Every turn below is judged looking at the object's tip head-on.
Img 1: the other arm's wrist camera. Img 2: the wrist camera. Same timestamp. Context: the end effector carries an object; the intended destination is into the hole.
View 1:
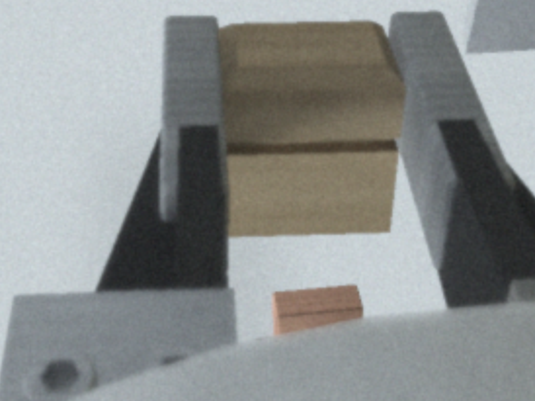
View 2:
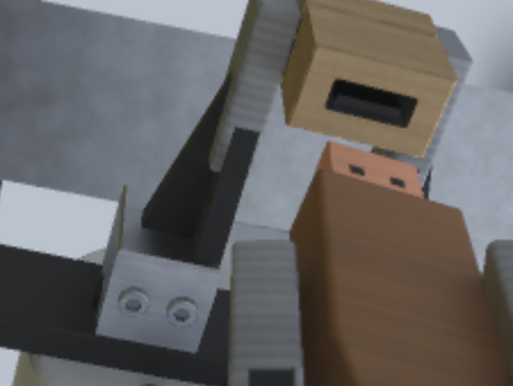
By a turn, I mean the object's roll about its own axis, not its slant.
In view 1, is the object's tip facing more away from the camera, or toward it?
toward
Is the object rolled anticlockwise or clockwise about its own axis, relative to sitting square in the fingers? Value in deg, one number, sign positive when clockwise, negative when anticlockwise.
-18.9
